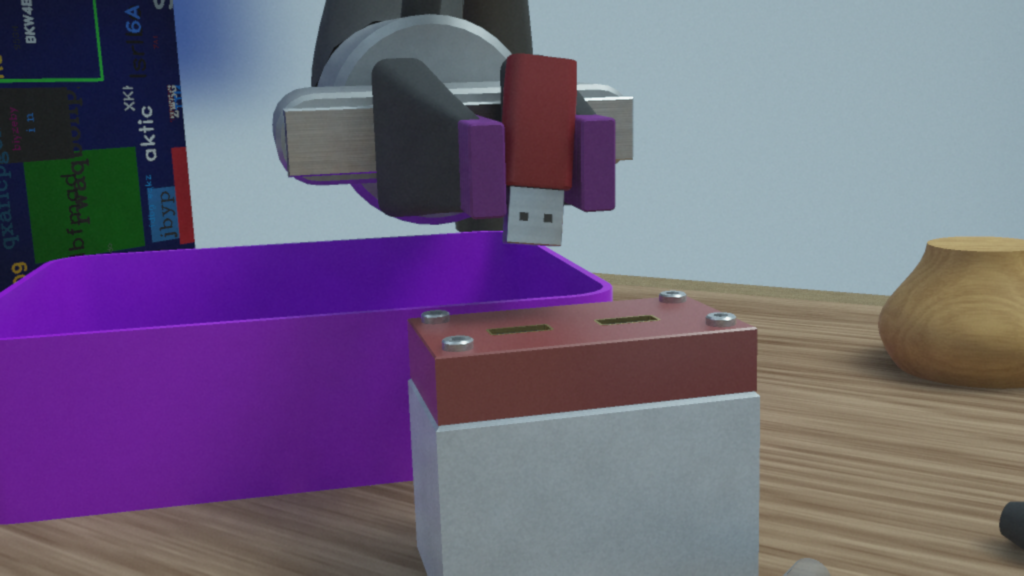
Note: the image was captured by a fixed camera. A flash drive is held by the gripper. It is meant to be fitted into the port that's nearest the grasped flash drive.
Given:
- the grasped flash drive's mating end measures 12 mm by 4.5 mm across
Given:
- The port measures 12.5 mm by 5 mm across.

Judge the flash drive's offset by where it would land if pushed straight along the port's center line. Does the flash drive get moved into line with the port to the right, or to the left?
left
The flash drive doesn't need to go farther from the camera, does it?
No, it doesn't.
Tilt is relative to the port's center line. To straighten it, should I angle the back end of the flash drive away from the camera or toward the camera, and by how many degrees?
Toward the camera, 11 degrees
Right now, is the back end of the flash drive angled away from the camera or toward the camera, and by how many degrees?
Away from the camera, 11 degrees
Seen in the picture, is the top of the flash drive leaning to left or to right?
right
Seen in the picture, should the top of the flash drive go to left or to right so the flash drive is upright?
left
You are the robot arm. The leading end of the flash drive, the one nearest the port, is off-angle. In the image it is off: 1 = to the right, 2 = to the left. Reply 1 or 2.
2
